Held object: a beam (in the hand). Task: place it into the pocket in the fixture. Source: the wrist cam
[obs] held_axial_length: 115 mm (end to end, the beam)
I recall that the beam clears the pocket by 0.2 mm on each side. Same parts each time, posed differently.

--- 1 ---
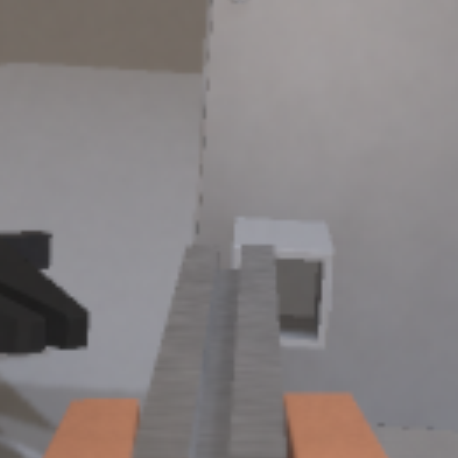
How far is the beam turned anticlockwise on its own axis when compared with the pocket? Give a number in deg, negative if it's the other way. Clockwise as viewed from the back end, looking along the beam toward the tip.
5.1
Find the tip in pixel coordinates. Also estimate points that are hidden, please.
(231, 287)
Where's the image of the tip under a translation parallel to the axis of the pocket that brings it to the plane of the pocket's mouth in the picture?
(233, 261)

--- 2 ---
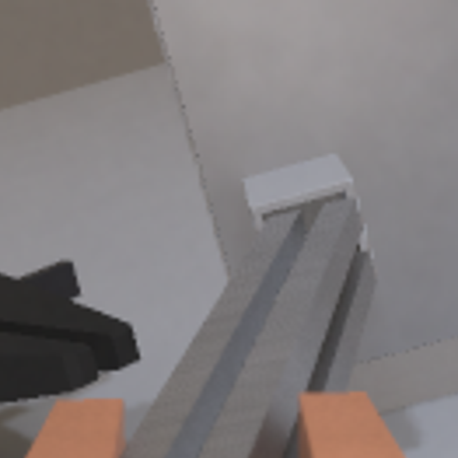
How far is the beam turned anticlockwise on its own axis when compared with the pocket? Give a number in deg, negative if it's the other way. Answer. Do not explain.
-0.3
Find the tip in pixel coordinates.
(323, 248)
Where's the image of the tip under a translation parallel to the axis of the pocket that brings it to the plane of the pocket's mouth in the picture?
(317, 235)

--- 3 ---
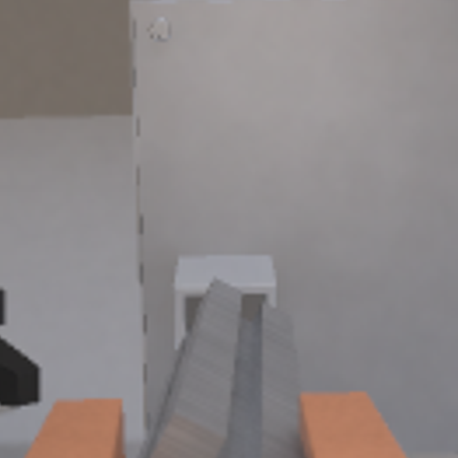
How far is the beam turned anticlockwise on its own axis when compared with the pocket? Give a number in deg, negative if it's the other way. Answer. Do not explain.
-27.9
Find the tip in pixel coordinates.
(233, 334)
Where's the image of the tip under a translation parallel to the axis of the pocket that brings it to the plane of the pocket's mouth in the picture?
(232, 314)

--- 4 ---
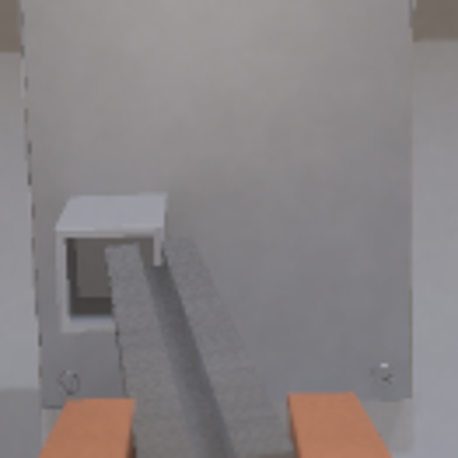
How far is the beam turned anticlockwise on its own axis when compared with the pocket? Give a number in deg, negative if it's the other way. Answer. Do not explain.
4.7
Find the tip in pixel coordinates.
(153, 284)
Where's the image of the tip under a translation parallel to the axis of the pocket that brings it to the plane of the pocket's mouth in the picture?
(154, 278)

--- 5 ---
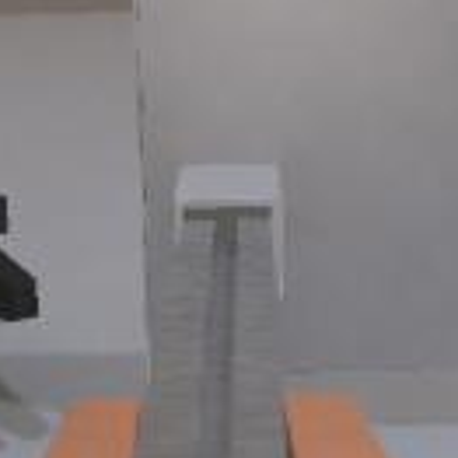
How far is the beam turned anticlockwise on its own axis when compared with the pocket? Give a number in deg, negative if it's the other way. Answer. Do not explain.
0.0
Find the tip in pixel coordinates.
(227, 262)
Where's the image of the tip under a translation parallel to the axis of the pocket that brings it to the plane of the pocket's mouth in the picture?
(228, 249)

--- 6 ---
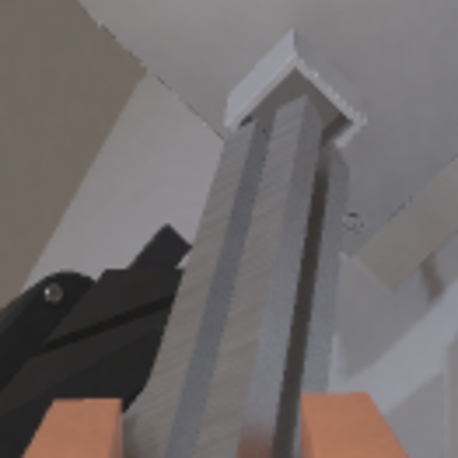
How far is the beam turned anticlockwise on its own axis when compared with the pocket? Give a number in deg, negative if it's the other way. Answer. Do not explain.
-17.3
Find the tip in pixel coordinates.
(288, 152)
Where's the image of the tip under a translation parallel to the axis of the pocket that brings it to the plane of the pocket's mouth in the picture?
(287, 117)
